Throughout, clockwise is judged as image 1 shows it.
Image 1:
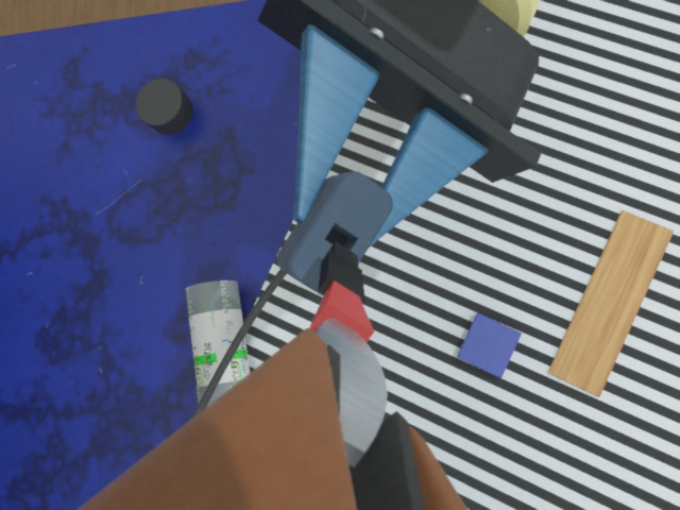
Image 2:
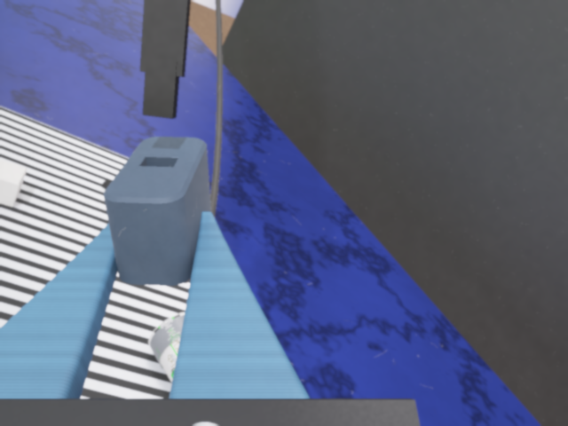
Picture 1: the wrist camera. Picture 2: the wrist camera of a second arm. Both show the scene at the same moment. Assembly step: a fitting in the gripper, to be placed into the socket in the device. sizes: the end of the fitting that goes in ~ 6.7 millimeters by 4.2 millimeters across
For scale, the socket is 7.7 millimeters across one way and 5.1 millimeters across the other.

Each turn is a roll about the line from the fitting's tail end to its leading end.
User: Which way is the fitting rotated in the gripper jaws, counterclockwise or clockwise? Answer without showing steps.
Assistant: Counterclockwise
